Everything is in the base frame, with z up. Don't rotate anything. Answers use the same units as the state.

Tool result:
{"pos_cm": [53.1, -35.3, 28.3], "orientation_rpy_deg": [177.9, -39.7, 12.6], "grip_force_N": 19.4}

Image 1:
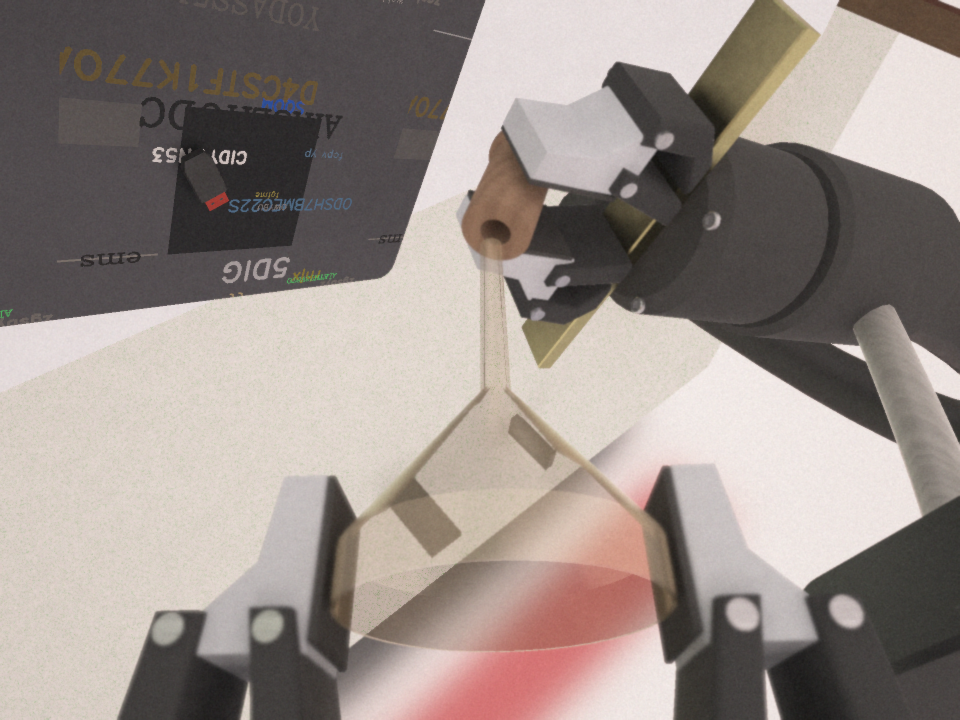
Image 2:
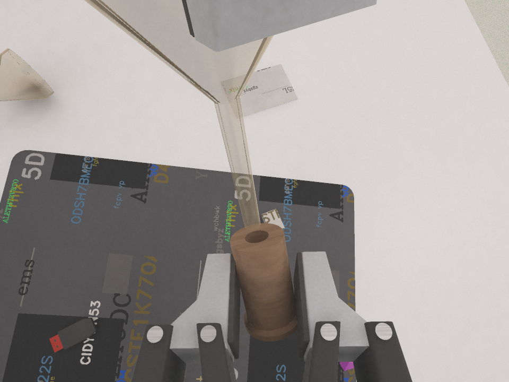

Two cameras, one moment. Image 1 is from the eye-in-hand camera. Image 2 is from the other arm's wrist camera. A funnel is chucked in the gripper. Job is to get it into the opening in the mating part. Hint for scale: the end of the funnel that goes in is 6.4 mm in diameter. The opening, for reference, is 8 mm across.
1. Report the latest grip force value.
19.4 N
